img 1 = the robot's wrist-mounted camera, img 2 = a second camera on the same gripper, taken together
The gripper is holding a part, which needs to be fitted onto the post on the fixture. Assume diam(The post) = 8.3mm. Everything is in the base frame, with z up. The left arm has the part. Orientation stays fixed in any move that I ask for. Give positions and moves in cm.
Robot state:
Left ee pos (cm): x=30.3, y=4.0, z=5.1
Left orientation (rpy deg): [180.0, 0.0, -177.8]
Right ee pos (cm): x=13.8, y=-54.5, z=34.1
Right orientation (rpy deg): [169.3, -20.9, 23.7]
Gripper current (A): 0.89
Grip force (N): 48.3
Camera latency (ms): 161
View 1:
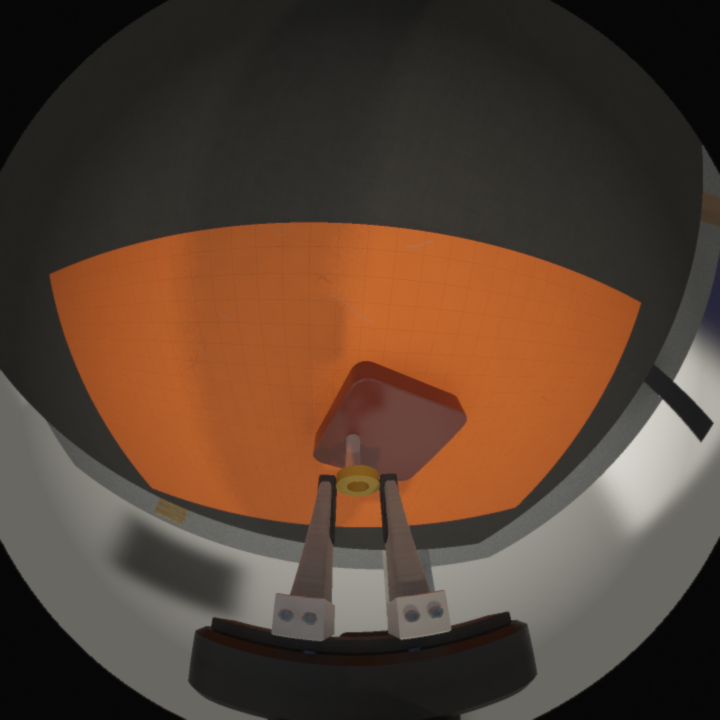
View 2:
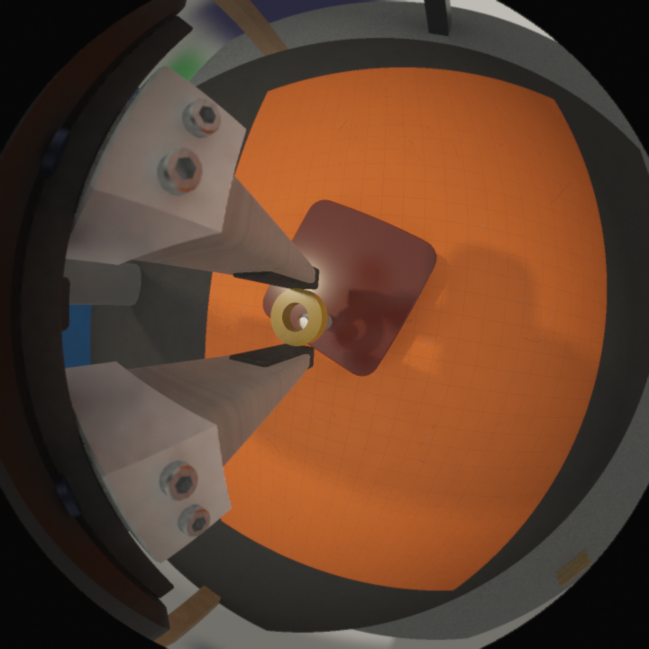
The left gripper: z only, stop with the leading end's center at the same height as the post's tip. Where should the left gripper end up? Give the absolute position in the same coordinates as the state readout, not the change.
x=30.3, y=4.0, z=5.0

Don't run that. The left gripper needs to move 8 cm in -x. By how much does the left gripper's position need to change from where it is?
x=-8.0, y=0.0, z=0.0
